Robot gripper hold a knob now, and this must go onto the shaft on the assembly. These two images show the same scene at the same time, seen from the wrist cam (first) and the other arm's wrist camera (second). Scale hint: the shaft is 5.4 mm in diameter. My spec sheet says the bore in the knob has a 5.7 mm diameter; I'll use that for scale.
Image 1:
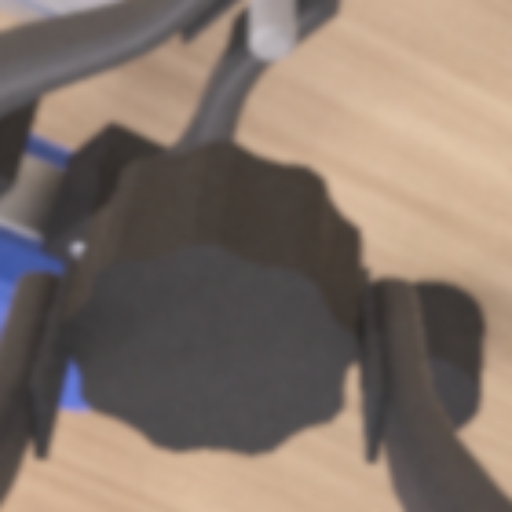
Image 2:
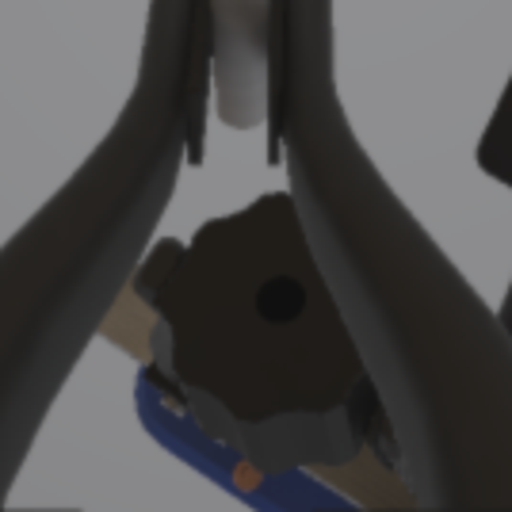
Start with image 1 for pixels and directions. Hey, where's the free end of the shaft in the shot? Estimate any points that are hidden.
(272, 47)

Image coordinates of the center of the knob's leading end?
(227, 248)

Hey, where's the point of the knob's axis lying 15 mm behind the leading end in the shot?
(209, 357)

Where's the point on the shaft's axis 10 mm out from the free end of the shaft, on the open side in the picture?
(272, 105)

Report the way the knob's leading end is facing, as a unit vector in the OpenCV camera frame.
[0.04, -0.59, 0.81]

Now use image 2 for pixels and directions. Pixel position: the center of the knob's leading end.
(280, 299)

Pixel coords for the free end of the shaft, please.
(243, 111)

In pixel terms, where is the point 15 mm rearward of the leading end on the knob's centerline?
(297, 357)

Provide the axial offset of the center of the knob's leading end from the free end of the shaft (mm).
31 mm

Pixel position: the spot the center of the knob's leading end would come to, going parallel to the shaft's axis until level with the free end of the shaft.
(281, 133)

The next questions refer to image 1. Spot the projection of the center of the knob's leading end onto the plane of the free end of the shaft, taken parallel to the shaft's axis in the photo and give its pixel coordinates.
(233, 47)

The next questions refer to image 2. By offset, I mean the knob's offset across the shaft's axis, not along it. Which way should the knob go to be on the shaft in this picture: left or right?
left

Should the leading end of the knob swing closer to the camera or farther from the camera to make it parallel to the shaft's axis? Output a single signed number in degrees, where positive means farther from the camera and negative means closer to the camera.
3

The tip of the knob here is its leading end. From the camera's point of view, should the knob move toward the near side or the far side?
Toward the far side.

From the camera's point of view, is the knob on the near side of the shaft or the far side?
The near side.

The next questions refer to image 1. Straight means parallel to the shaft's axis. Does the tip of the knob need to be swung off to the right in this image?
No.

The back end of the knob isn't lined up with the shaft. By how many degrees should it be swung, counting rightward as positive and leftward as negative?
+5°

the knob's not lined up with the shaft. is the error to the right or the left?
to the left

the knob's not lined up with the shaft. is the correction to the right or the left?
to the right
